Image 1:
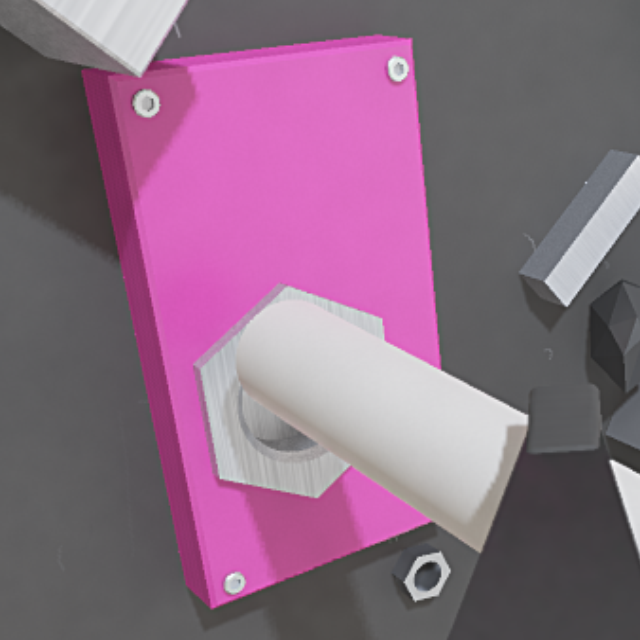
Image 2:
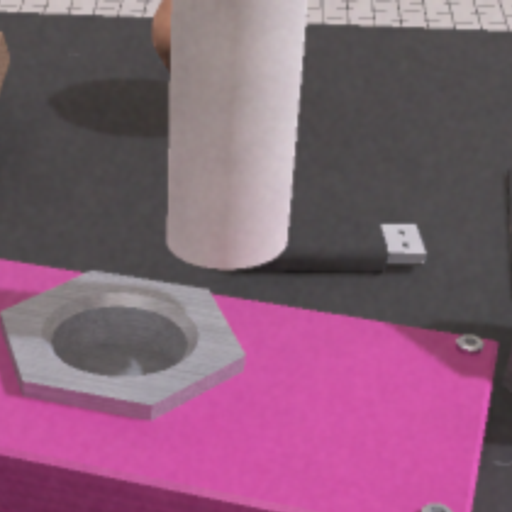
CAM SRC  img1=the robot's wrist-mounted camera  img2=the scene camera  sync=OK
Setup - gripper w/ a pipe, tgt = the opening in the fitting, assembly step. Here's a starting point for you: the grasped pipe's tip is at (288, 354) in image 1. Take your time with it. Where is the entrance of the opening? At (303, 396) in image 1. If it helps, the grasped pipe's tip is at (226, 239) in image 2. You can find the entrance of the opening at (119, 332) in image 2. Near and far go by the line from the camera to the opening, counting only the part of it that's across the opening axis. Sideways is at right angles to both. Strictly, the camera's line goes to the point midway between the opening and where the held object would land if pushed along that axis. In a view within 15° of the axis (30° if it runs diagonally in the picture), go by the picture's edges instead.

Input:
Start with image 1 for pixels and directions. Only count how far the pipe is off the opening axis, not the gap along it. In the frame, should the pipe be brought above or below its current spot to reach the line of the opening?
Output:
Below

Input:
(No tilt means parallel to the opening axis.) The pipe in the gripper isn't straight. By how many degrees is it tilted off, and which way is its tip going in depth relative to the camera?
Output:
2°, tip toward the camera

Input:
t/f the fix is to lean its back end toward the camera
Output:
true

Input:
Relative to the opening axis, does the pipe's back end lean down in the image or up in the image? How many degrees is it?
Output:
2° down

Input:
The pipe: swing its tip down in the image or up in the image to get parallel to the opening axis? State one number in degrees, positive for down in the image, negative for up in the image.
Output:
2

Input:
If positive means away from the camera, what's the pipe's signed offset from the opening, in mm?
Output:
-19 mm

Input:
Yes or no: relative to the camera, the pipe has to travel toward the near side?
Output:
No

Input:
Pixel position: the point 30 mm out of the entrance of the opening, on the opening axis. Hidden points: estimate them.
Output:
(374, 436)

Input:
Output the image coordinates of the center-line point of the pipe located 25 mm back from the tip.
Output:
(354, 394)

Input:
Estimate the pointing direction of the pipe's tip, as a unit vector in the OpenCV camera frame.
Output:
[-0.65, -0.35, 0.67]

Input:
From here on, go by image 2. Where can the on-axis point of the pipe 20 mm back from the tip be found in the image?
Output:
(231, 138)

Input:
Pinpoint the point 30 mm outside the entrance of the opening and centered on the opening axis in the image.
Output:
(126, 191)

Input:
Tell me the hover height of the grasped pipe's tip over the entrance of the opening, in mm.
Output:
18

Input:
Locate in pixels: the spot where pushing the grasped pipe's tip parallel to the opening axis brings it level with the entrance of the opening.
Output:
(217, 321)

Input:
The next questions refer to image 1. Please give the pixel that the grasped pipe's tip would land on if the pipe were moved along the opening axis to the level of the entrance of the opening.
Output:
(247, 333)

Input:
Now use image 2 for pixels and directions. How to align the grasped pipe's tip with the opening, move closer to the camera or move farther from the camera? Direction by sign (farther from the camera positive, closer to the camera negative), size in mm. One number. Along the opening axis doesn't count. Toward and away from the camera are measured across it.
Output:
-6

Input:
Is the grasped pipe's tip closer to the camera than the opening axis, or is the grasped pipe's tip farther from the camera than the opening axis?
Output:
farther
